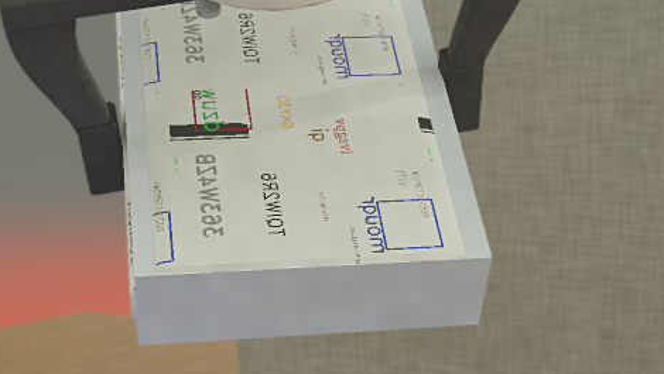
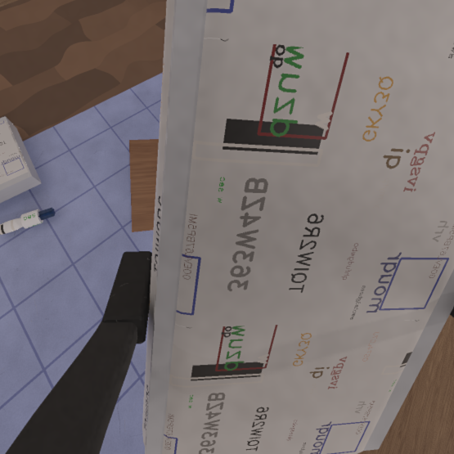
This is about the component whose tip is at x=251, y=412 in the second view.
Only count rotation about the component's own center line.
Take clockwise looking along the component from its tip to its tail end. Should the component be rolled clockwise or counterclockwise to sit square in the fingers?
counterclockwise
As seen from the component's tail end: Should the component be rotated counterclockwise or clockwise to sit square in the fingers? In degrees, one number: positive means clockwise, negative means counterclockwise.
5
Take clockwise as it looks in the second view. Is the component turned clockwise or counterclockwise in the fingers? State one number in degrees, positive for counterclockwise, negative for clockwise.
5
